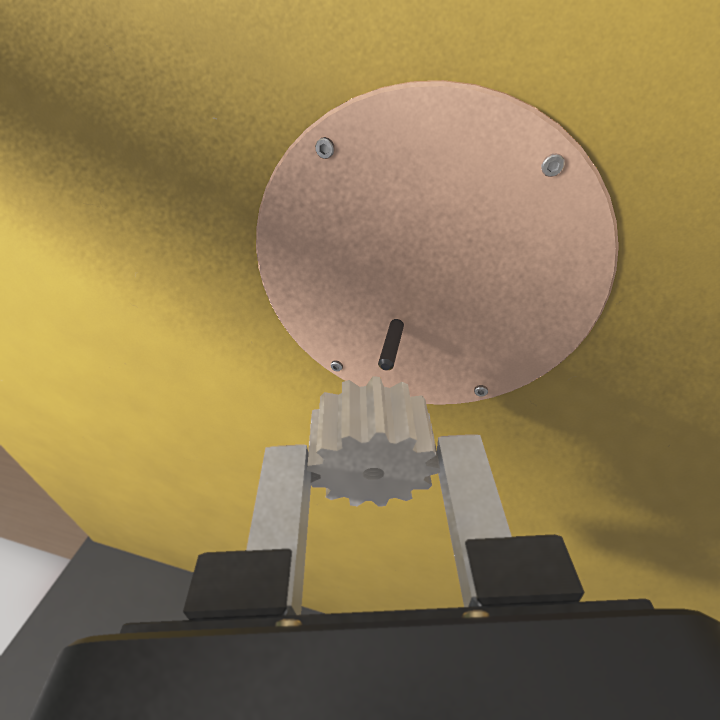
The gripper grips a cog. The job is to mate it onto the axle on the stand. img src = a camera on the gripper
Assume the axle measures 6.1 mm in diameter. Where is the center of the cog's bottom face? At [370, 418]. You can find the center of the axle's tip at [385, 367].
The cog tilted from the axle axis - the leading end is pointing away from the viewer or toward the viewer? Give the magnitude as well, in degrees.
3.8° away
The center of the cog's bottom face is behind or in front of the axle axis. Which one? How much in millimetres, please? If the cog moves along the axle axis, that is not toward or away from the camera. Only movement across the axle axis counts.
0.8 mm in front
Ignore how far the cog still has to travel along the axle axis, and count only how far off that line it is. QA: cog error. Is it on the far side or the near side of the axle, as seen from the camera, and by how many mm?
Near side, 0.8 mm
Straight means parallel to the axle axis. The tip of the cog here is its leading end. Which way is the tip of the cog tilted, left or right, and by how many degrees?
Left, 14.4 degrees
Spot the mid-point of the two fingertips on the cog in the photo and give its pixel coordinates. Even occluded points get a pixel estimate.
[372, 448]
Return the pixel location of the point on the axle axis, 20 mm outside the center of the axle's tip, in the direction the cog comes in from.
[374, 406]
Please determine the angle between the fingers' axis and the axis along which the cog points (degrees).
0.0
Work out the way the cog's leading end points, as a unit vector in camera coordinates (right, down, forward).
[-0.02, -0.67, 0.75]
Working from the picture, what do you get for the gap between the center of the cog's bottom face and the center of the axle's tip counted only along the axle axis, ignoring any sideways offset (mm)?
25.9
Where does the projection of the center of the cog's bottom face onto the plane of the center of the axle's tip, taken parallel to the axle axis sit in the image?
[385, 365]
